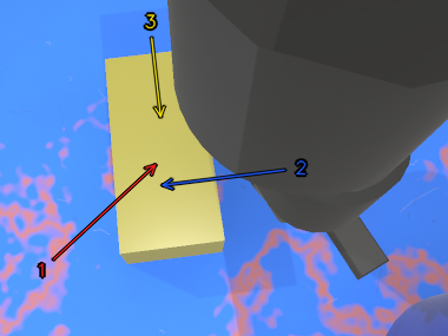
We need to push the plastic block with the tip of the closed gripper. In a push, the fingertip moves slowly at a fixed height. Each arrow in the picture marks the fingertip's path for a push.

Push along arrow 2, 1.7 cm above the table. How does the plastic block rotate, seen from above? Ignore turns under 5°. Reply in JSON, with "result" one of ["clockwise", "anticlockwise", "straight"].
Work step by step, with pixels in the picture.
The push goes from (285, 170) to (162, 185).
In the picture, it goes mostly left.
The center of mass is at (162, 154).
The push's line passes below the center of mass.
Pushing left, below the center of mass, turns it clockwise.
Answer: {"result": "clockwise"}
